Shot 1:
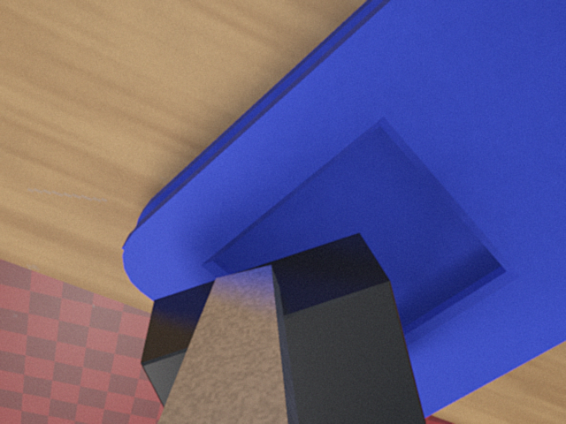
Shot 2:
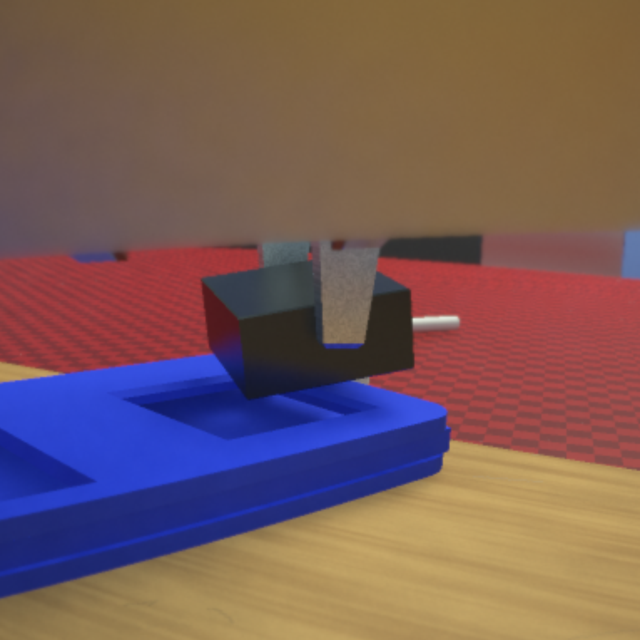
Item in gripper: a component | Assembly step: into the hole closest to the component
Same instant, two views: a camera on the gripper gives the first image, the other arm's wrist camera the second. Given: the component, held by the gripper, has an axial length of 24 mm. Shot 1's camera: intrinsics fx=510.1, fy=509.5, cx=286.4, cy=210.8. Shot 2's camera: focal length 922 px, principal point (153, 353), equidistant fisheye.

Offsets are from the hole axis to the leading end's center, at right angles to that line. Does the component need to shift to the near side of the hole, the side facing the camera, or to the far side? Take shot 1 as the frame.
near
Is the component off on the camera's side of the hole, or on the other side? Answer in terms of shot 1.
the other side
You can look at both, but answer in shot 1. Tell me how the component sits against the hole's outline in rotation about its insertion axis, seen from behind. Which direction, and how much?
Clockwise, 26 degrees
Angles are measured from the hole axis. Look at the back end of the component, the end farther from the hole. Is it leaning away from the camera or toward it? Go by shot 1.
Toward it
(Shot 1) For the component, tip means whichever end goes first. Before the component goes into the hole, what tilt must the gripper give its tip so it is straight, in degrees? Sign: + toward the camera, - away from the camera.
+7°
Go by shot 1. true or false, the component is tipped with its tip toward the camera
false
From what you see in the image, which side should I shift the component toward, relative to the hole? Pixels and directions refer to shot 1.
The right
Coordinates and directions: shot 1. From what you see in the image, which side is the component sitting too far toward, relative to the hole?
The left
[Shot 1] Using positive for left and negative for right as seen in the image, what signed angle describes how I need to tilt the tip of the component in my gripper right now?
-8°
